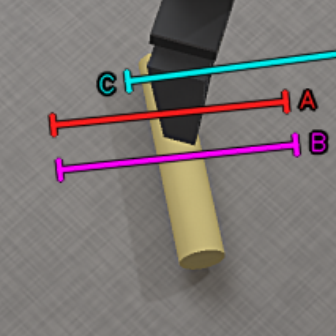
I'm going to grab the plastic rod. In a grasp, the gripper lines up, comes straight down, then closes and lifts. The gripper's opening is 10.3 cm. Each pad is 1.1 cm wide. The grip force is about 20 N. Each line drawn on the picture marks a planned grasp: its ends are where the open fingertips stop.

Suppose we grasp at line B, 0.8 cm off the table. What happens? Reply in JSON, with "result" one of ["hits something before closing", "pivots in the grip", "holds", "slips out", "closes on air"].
{"result": "holds"}
